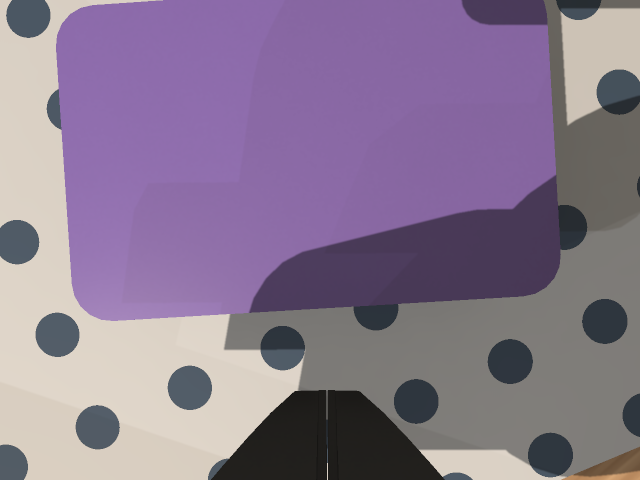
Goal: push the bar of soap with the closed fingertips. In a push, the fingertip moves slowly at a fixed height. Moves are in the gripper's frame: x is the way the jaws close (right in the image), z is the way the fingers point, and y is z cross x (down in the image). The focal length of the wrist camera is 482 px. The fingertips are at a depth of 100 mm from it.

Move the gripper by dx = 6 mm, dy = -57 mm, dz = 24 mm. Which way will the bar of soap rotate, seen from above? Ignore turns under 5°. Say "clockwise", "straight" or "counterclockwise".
counterclockwise
